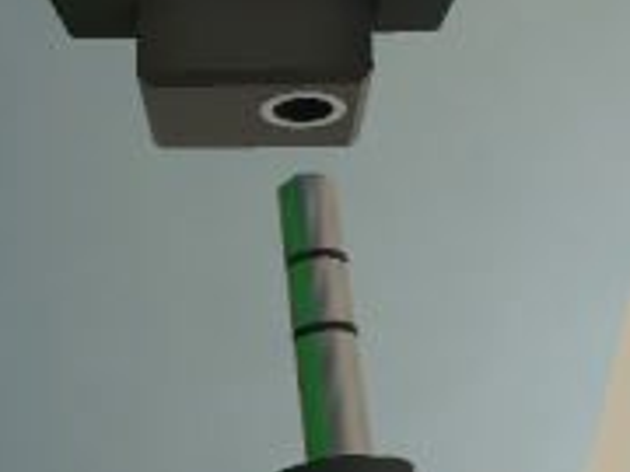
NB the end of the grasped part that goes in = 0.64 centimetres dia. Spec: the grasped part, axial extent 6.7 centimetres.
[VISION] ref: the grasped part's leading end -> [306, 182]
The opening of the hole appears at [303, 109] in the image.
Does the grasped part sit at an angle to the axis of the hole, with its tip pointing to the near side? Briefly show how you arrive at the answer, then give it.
If it were straight, the grasped part would be seen about 70° from end-on
It's seen about 63° from end-on
Its back end leans 70 - 63 = 7° to the near side, so its tip points to the far side
Answer: No

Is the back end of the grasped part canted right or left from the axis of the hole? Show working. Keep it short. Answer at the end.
Tip at [306, 182]
20 mm back along its center line: [329, 367]
If it were straight, that would be at [313, 374]
The difference has a component of 15.6 px right
At about 10.35 px/mm, that's 15.6 / 10.35 = 1.5 mm
Its back end leans asin(1.5 / 20) = 4° that way, so its tip points left
Answer: Right

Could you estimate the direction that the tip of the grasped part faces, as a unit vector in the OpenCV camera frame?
[-0.07, -0.85, 0.52]

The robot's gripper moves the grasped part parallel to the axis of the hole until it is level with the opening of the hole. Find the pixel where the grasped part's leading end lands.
[303, 109]

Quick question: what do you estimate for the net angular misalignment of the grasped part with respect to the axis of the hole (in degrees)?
8
